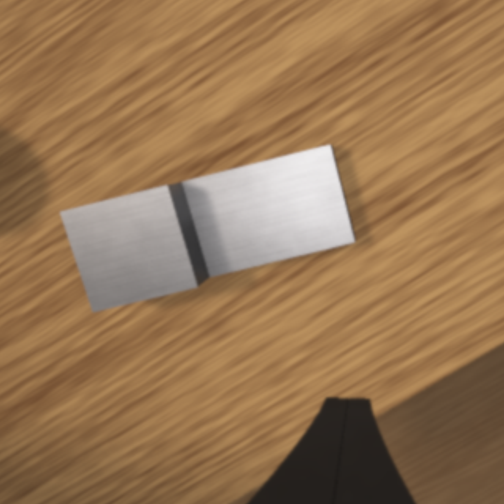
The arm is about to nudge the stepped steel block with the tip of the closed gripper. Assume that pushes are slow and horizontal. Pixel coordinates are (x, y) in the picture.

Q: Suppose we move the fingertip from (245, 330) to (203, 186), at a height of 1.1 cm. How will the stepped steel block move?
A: It slides, and turns counterclockwise by about 30° (seen from above).
